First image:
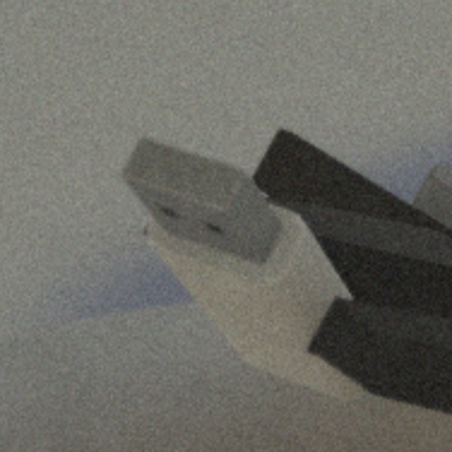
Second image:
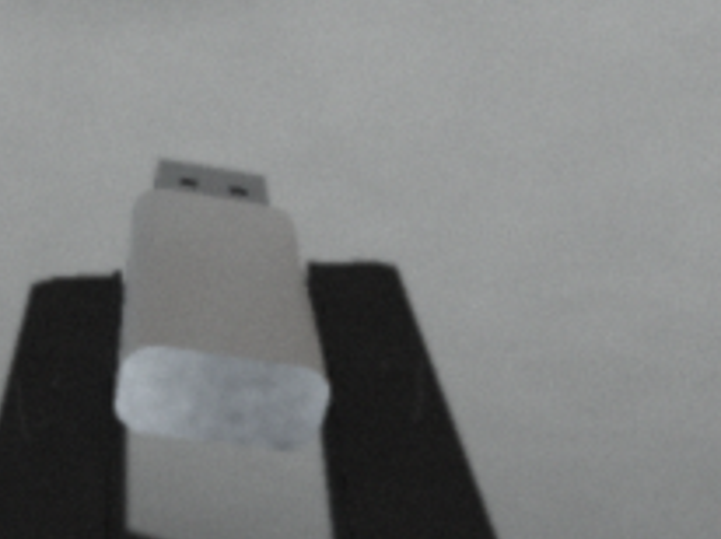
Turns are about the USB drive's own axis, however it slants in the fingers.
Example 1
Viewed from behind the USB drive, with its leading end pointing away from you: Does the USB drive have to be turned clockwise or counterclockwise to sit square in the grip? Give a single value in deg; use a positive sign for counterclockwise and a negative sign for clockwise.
13.4

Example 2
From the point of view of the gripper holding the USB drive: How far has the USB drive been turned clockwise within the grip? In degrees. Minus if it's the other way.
13.4

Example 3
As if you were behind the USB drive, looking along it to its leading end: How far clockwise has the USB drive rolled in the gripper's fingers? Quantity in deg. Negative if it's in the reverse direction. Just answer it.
13.4

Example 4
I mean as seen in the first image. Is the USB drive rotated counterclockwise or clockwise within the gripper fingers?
Counterclockwise

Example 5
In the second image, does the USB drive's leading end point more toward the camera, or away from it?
Away

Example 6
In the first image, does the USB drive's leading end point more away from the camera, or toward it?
Toward
